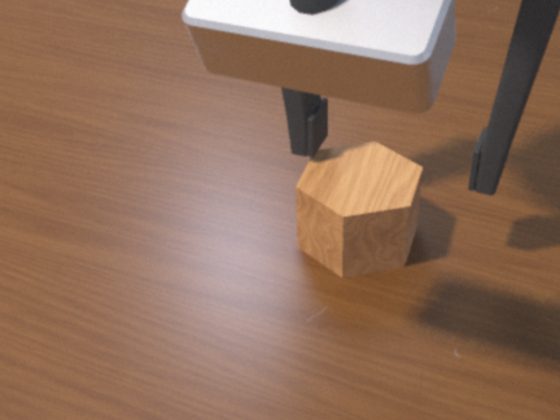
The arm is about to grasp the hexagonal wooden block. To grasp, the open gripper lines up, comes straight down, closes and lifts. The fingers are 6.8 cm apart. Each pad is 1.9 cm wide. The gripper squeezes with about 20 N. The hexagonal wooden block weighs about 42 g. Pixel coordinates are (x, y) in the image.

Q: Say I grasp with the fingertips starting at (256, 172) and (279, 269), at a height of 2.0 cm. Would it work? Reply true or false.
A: false
